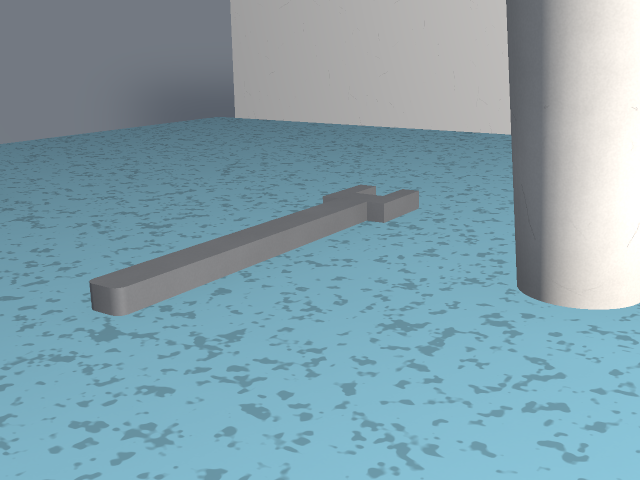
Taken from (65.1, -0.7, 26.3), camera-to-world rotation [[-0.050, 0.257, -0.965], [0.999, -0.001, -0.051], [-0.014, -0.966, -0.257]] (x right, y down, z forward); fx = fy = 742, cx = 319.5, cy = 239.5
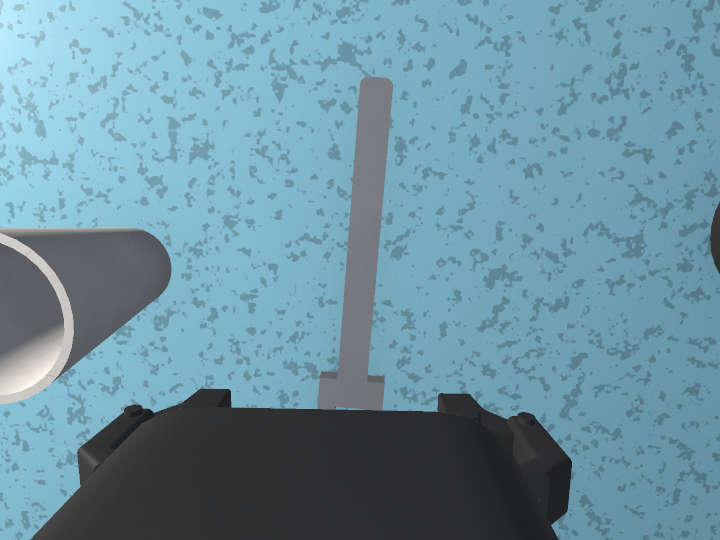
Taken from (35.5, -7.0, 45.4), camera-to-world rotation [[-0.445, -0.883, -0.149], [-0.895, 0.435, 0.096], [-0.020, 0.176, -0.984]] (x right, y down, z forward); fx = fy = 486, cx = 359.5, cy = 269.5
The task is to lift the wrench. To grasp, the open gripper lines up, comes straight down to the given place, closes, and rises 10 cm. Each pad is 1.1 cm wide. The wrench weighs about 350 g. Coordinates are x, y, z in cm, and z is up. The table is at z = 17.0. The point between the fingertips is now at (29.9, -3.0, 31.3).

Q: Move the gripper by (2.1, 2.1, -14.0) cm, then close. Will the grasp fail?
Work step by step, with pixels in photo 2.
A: Open fingertips: (250, 284) and (358, 286)
Their height above the table: 0.3 cm
Way in: a finger hits the wrench at (358, 296).
Answer: Yes.
